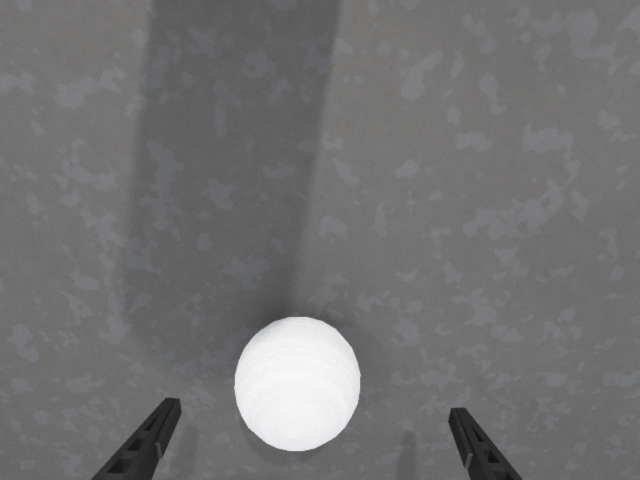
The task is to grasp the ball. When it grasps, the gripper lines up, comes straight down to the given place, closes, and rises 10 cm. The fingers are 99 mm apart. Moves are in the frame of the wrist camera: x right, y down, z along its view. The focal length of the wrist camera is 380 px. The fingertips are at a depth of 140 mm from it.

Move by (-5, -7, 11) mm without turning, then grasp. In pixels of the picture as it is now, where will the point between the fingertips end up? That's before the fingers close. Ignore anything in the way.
(302, 379)

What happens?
It's held firmly, and lifts cleanly.

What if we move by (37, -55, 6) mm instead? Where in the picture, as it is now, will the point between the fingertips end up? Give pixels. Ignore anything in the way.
(412, 258)

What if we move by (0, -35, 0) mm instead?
(315, 315)

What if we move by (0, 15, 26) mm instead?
(315, 417)

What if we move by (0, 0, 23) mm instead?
(315, 386)
